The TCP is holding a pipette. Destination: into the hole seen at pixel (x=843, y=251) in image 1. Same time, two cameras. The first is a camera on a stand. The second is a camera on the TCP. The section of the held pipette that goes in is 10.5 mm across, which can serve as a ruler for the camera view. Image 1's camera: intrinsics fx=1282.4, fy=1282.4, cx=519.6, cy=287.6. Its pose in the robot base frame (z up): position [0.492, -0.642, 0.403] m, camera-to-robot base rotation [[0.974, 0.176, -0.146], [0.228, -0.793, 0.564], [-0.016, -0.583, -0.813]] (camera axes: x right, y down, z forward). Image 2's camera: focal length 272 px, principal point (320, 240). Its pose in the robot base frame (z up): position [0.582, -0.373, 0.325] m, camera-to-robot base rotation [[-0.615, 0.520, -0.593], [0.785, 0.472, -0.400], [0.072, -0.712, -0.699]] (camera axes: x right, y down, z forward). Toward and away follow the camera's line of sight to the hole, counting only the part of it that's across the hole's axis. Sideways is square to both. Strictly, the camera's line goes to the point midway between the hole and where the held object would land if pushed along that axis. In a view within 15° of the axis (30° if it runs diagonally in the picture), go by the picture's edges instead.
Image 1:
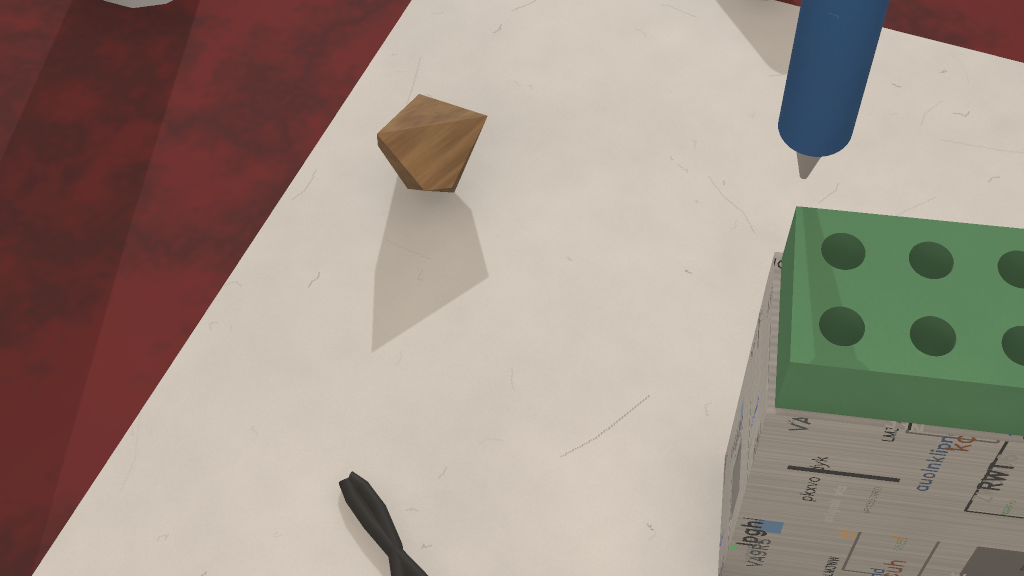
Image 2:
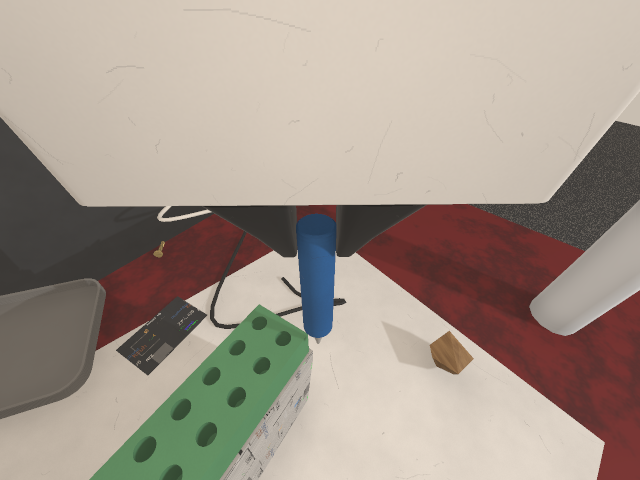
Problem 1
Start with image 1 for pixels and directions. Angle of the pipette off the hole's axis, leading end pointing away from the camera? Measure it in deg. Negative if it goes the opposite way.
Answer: 1.3

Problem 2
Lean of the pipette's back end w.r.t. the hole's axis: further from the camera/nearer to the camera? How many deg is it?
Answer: nearer, 1.3 deg

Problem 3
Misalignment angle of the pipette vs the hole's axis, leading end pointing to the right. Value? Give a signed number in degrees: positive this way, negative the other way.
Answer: 1.3

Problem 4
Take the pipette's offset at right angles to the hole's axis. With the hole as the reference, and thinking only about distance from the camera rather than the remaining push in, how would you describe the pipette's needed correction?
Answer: Closer to the camera

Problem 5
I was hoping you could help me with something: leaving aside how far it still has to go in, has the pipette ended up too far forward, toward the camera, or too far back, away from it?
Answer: back

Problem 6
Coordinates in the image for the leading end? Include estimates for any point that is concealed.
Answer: (803, 175)

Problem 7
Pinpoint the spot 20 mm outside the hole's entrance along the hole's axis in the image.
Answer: (859, 206)

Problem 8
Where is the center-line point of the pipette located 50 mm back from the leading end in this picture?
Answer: (833, 49)

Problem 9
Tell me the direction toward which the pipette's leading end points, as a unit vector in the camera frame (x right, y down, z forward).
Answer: [0.06, 0.49, 0.87]

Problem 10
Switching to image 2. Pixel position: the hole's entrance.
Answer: (283, 338)

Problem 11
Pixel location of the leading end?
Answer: (318, 342)

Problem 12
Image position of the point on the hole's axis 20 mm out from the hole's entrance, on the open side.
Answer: (280, 322)

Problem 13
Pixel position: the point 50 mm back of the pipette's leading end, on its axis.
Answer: (317, 294)

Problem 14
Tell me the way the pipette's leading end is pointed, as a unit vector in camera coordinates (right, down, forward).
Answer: [0.01, 0.77, 0.64]

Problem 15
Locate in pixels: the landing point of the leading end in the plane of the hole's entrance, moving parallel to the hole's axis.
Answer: (318, 342)

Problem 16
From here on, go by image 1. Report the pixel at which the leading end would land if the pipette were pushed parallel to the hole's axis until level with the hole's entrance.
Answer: (803, 176)

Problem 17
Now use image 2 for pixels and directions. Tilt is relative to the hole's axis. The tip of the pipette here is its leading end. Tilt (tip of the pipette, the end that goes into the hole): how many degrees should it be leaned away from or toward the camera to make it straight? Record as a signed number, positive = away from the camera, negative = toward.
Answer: 1.8°

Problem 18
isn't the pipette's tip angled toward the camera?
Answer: yes
